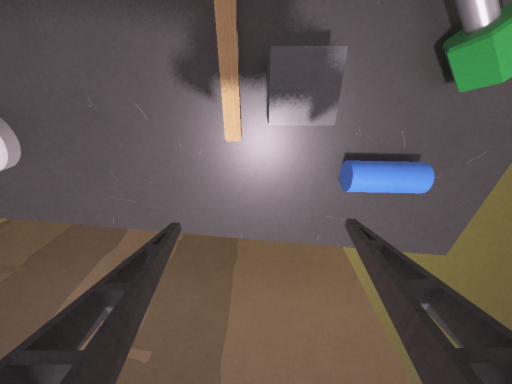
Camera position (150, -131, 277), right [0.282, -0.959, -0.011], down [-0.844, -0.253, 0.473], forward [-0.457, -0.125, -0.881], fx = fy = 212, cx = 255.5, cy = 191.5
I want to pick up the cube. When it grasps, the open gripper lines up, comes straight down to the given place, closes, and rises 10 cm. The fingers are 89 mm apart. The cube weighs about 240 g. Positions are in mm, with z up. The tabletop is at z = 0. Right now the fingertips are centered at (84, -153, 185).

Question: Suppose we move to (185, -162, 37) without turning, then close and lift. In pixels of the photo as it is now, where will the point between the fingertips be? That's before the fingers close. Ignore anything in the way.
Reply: (300, 48)

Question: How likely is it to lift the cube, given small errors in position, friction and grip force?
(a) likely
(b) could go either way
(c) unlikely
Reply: a
